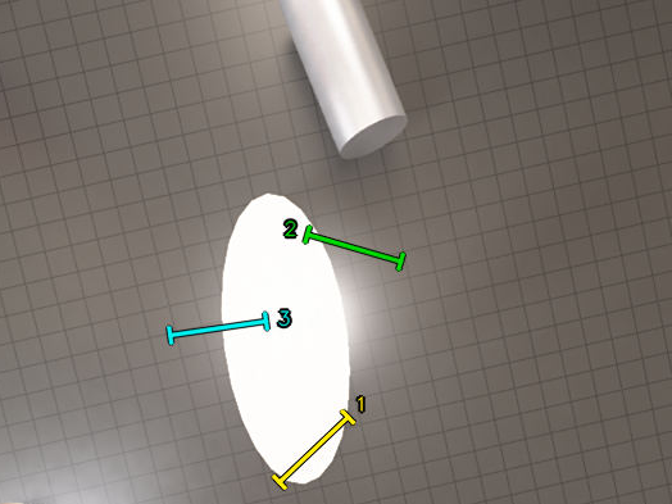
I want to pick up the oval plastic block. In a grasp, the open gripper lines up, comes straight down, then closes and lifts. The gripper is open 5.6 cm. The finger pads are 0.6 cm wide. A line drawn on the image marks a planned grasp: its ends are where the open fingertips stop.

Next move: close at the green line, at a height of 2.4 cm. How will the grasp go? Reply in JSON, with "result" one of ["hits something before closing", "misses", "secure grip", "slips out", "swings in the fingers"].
{"result": "hits something before closing"}
